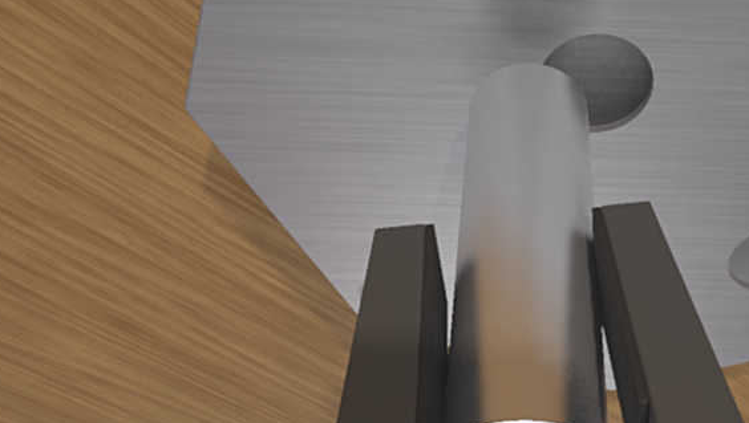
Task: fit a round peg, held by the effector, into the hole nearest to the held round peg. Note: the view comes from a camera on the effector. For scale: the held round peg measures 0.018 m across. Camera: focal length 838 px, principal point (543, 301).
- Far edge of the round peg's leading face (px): (531, 160)

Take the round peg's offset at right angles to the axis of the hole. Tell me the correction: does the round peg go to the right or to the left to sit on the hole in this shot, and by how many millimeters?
To the right, 10.5 millimeters

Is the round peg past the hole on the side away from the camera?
No

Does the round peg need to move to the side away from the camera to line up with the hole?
Yes
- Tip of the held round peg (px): (528, 114)
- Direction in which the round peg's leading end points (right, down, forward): [-0.01, -0.76, 0.65]
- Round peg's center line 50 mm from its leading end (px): (526, 386)
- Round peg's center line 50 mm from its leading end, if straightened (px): (525, 385)
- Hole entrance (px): (595, 85)
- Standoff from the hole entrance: 8.1 mm
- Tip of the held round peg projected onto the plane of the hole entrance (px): (528, 83)
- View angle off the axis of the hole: 35 degrees
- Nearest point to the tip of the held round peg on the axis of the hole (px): (597, 117)

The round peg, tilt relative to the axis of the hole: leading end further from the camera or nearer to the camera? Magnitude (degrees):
0 degrees
